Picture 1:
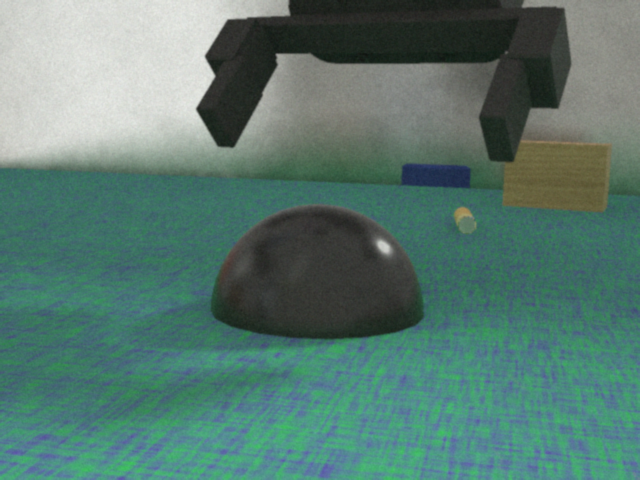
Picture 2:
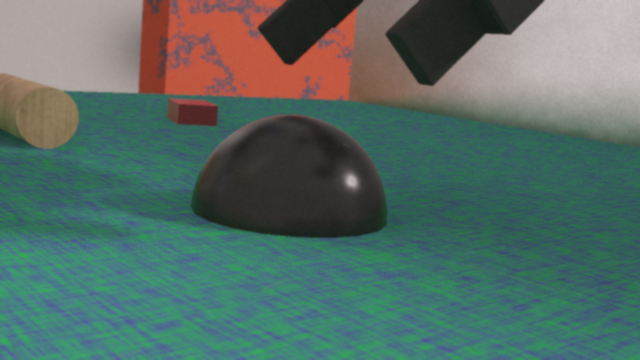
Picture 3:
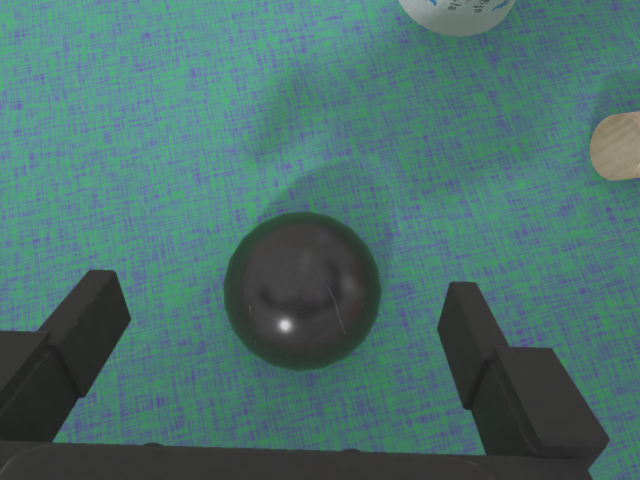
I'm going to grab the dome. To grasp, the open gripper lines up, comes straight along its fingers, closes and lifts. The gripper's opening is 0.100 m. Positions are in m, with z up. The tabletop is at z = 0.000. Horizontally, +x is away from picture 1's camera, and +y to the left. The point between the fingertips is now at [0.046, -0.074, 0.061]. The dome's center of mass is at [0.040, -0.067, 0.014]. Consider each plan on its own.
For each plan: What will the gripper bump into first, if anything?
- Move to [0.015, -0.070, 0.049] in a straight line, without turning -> Nothing
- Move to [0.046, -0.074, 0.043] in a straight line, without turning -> Nothing
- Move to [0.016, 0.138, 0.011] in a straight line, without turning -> The rod
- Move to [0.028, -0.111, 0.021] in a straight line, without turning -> The dome
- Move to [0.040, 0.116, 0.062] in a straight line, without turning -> Nothing
